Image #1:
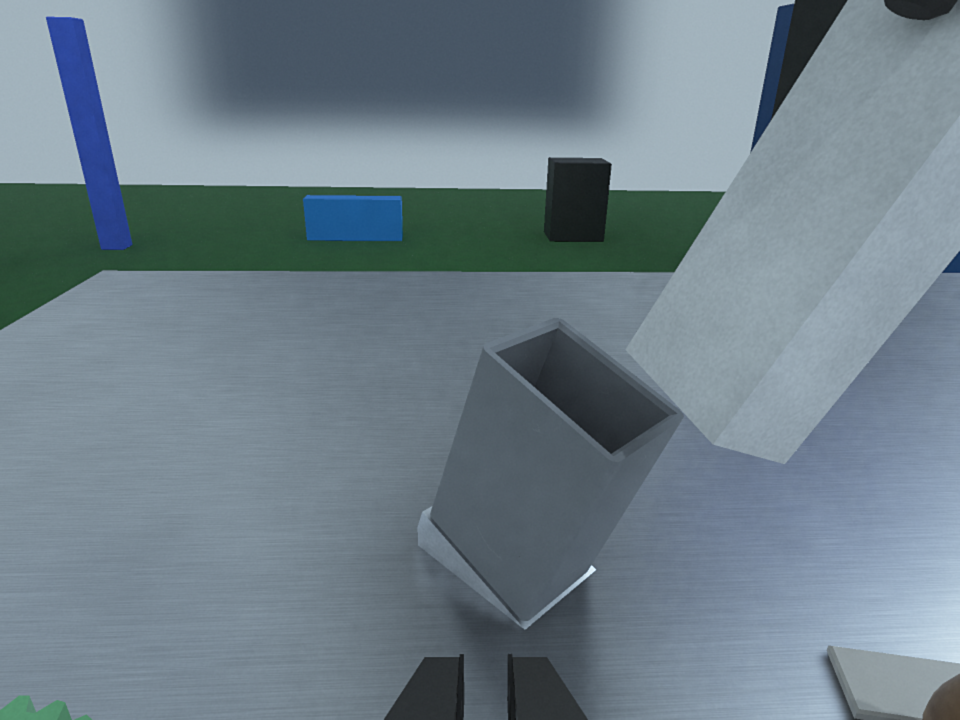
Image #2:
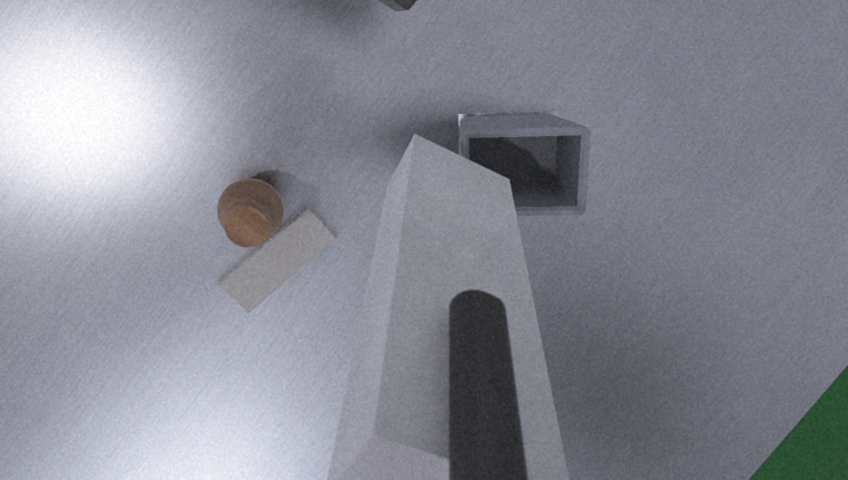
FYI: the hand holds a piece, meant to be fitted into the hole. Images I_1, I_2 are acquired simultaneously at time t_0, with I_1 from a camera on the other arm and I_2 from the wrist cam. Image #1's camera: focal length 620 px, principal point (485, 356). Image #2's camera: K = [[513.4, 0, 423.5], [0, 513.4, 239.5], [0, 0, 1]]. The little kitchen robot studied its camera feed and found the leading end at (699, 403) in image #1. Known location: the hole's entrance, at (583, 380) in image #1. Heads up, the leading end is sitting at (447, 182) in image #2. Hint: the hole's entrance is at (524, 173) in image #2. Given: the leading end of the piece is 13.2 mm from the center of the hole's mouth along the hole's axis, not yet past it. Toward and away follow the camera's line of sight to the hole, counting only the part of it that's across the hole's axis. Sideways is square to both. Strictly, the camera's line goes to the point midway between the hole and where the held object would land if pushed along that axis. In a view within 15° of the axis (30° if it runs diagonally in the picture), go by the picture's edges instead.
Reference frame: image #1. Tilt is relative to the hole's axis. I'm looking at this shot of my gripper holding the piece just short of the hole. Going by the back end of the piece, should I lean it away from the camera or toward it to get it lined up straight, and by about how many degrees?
Toward the camera, 17°

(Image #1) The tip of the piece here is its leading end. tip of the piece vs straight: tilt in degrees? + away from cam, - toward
-17°

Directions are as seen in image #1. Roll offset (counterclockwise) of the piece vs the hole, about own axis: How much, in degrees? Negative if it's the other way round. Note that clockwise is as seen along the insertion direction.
-29

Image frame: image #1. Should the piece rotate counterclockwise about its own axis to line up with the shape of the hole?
yes

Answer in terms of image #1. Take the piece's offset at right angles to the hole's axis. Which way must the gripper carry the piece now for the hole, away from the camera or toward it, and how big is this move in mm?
Away from the camera, 7.5 mm.

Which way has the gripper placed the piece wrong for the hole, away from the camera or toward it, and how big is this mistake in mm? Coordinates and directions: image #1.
Toward the camera, 7.5 mm.

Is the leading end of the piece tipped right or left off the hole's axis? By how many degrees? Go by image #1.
left, 5°

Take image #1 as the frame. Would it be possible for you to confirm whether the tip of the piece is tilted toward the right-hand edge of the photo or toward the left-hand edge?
It is tilted toward the left-hand edge.
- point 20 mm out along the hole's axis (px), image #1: (618, 304)
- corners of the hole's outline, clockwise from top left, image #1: (495, 349), (559, 324), (671, 412), (612, 450)
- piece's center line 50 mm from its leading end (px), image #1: (884, 145)
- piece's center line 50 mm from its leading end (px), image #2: (446, 301)
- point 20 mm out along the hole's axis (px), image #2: (532, 186)
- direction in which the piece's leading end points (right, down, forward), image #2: [0.04, -0.57, 0.82]
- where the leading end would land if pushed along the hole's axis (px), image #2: (448, 174)
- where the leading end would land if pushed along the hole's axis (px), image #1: (669, 451)

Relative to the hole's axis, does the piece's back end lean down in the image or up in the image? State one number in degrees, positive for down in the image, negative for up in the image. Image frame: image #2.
18

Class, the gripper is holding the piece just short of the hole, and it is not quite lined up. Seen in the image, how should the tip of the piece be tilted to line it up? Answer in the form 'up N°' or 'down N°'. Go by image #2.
down 18°

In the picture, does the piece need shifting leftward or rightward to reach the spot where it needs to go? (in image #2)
It needs shifting rightward.
